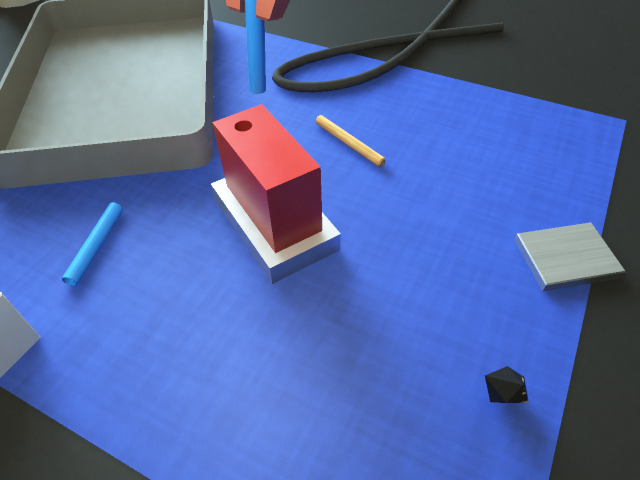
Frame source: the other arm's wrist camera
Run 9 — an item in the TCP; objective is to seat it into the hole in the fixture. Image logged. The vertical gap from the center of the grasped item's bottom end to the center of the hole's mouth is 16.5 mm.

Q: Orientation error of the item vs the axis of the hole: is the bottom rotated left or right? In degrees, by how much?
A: left, 5°

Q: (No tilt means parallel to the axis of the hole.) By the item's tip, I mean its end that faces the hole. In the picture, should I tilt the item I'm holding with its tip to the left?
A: No

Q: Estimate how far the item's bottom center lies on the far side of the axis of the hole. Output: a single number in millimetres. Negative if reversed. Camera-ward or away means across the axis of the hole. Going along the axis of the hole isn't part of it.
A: +3.8

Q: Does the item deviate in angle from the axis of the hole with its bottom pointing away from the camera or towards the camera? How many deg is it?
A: towards, 1°

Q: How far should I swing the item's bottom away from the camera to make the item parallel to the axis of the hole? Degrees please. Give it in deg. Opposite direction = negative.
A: +1

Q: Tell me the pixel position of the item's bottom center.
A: [257, 89]

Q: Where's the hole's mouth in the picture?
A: [243, 125]

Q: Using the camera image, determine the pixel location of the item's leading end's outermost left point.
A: [249, 89]

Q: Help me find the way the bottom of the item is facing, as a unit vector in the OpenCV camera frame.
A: [-0.06, 0.68, 0.73]

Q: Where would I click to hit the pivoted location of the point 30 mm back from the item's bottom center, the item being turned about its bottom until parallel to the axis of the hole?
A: [249, 27]

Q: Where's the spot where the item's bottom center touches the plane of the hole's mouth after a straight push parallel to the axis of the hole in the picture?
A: [261, 118]
